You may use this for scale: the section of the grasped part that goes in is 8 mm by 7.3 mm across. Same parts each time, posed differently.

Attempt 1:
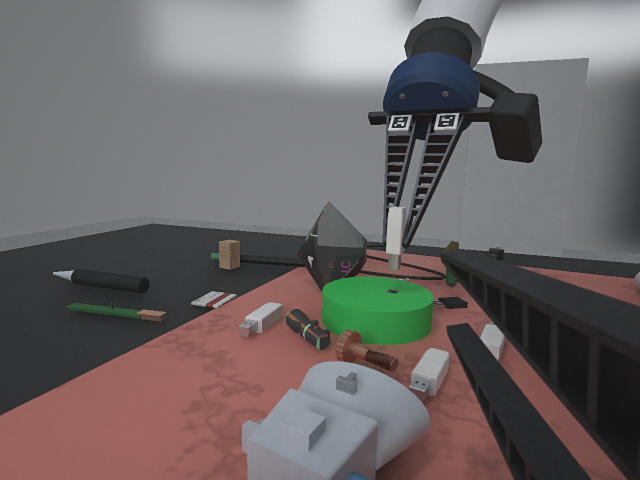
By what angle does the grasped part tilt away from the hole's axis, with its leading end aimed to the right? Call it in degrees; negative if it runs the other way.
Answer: 0
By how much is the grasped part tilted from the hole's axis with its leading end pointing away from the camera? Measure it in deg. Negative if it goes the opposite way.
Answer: 0
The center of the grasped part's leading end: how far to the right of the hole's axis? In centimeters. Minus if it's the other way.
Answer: 0.0
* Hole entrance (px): (392, 291)
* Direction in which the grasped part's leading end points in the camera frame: [-0.02, 0.98, 0.19]

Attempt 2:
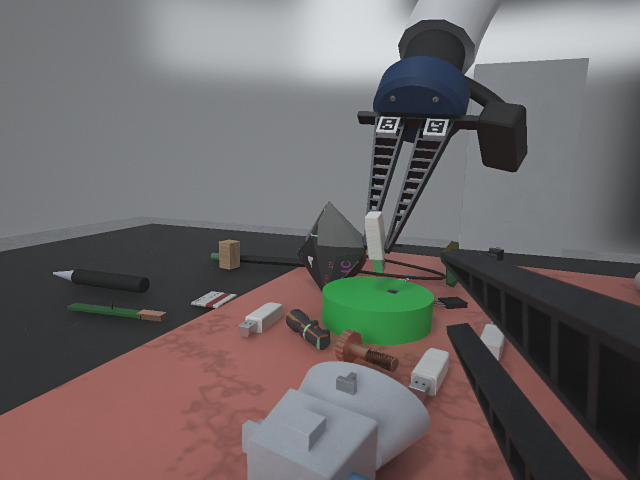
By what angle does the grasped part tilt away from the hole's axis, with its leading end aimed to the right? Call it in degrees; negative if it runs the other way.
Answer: 8
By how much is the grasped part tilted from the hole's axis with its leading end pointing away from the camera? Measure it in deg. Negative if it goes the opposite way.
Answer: 16
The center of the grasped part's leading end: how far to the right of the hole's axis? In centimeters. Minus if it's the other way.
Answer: -1.0
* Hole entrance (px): (392, 291)
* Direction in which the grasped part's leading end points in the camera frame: [0.17, 0.89, 0.43]

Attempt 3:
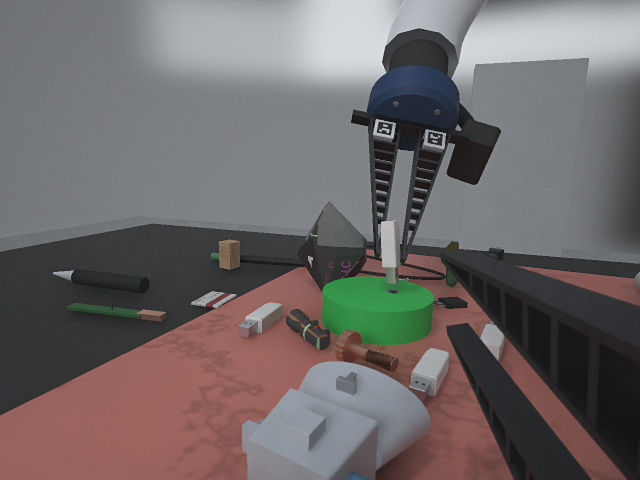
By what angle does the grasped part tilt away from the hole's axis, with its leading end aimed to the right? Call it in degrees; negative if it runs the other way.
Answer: 6
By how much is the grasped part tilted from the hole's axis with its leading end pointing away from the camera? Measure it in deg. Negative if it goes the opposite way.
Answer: -5
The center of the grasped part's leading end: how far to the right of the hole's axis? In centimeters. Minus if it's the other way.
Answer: -0.1
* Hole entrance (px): (392, 291)
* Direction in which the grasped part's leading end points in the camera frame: [0.06, 0.99, 0.08]
